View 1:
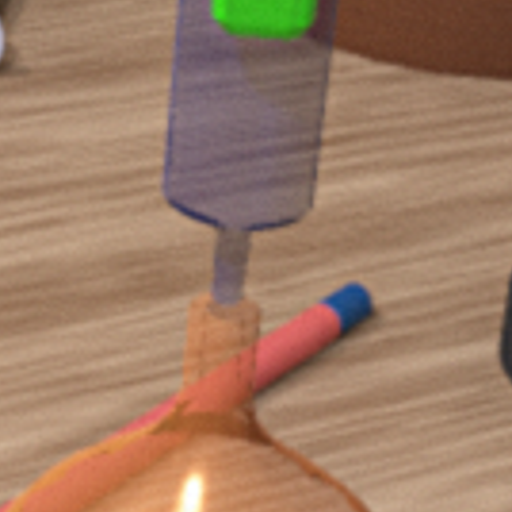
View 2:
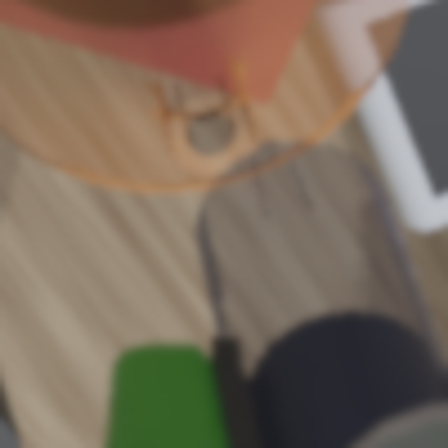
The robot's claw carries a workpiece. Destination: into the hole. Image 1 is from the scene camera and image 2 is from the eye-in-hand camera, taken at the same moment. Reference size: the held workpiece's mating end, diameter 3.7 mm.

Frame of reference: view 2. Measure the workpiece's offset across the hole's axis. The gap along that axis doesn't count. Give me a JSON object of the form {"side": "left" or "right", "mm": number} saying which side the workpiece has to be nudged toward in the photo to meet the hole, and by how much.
{"side": "left", "mm": 4.2}

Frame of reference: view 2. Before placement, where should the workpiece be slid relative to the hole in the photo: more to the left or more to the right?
It should be slid more to the left.
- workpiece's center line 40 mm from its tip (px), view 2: [356, 438]

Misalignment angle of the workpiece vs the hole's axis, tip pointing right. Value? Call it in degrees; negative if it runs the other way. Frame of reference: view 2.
-0.4
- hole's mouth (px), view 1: [225, 309]
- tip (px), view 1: [226, 298]
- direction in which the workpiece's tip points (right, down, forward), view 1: [-0.06, 0.89, 0.46]
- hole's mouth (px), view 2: [211, 134]
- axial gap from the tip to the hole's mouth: 3.8 mm
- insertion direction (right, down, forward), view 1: [-0.06, 0.89, 0.46]
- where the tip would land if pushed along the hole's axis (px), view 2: [264, 134]
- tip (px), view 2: [270, 155]
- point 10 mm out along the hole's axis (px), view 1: [234, 223]
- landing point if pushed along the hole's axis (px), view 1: [223, 331]
